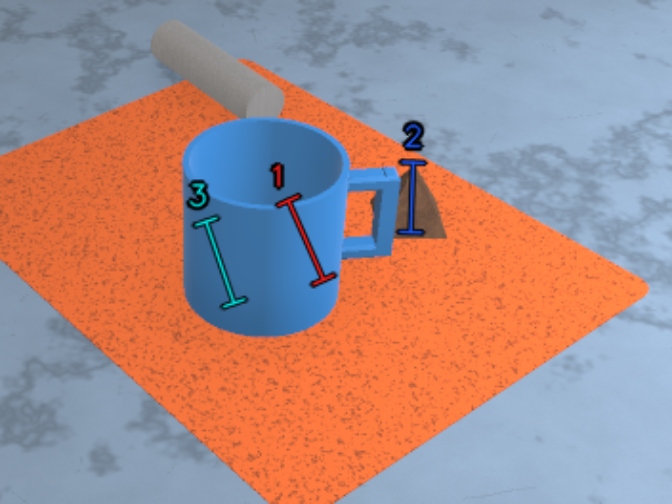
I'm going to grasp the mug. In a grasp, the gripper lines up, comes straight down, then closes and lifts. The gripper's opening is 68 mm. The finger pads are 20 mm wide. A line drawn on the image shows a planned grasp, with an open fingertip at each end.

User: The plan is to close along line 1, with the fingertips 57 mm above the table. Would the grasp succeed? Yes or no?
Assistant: Yes
